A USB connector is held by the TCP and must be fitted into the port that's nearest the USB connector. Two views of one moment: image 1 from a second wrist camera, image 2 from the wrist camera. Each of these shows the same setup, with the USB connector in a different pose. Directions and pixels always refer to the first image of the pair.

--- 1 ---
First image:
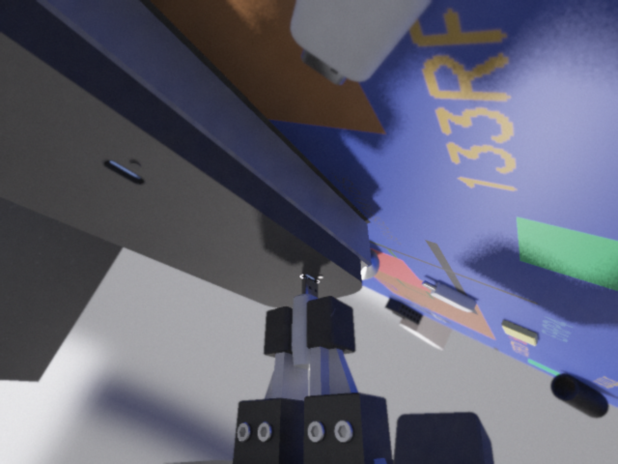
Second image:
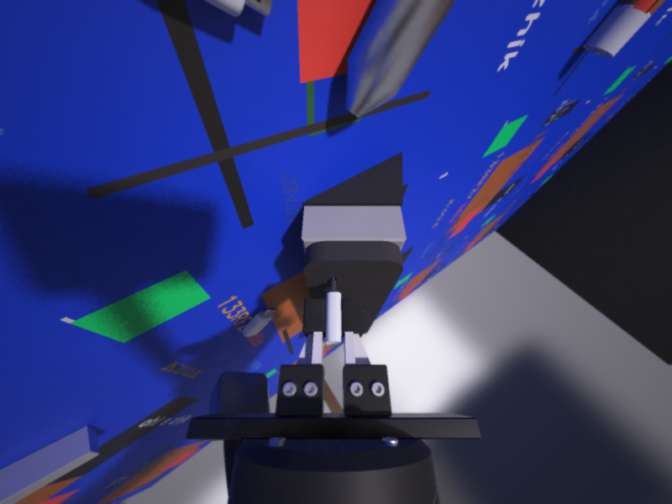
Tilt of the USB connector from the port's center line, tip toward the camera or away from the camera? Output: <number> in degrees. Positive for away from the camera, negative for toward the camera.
0

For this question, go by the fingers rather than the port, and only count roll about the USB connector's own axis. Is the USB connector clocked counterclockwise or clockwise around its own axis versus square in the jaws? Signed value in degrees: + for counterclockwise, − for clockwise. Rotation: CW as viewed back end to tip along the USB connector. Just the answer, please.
0

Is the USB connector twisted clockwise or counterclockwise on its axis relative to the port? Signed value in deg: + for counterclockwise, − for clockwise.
0

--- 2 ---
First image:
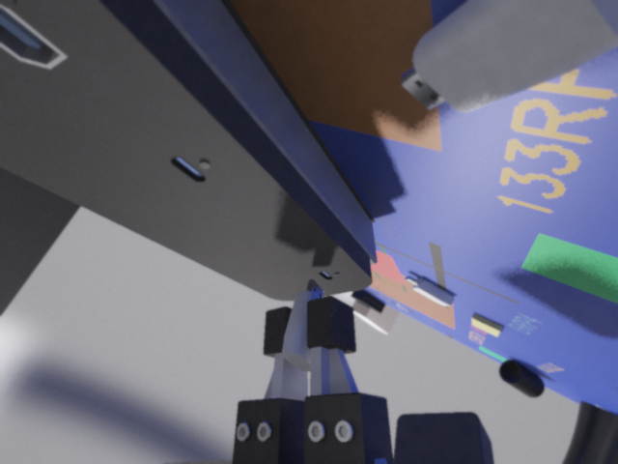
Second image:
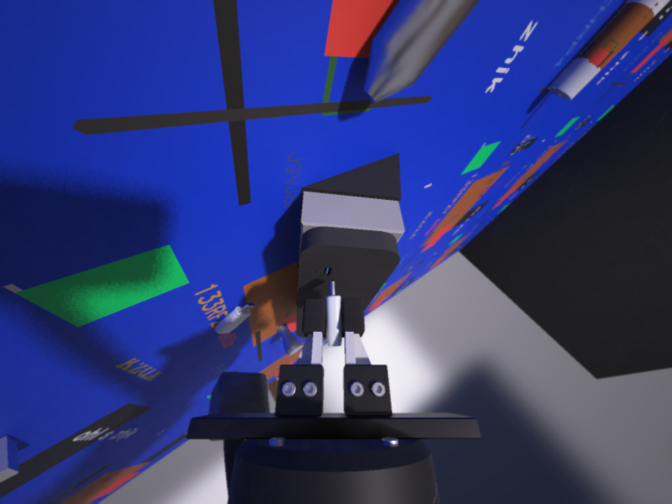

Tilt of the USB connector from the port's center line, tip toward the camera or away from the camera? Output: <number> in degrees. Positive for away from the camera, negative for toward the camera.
17

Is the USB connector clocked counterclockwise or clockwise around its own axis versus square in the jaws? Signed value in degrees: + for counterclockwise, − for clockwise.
0

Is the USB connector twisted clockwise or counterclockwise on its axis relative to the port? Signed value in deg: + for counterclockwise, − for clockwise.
8

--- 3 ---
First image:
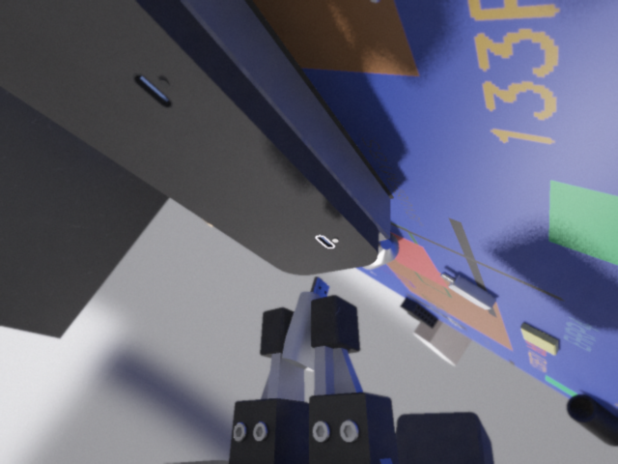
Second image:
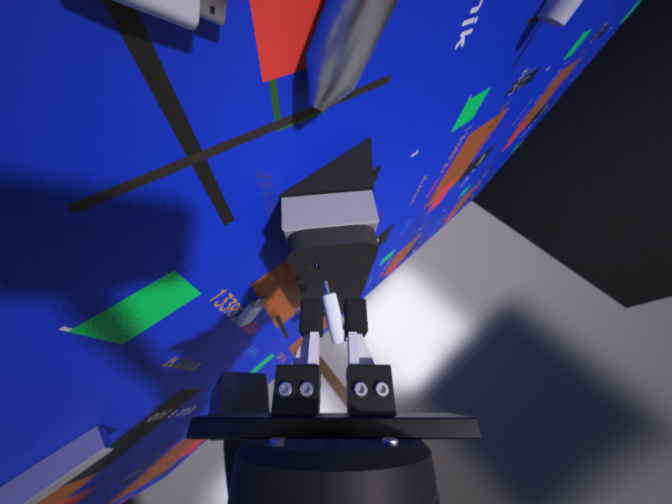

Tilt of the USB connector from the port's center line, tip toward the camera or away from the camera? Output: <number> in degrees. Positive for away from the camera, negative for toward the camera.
0

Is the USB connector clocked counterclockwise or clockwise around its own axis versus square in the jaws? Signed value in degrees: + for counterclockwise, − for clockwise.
-1

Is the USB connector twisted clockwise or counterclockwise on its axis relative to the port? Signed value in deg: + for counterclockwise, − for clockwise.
0

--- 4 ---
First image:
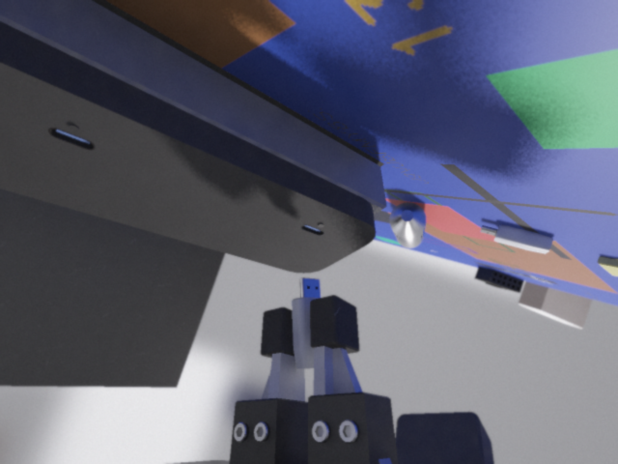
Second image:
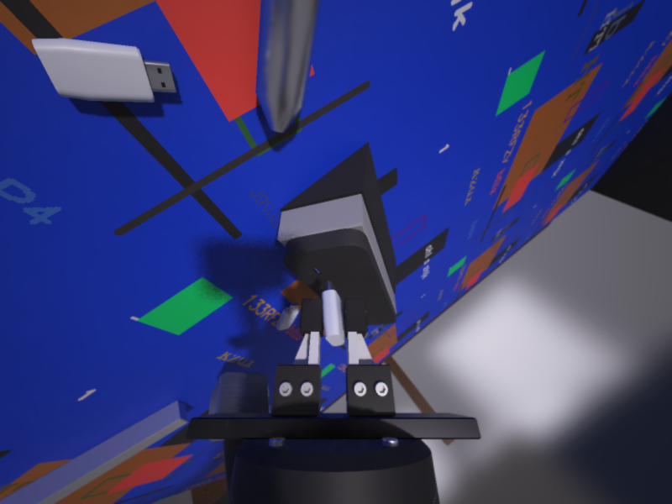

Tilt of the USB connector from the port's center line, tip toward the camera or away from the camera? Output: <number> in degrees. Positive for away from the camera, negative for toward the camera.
-13

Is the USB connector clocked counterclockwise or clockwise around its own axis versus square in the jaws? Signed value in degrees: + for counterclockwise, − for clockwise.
19

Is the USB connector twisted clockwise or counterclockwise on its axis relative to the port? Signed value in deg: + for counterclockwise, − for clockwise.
0
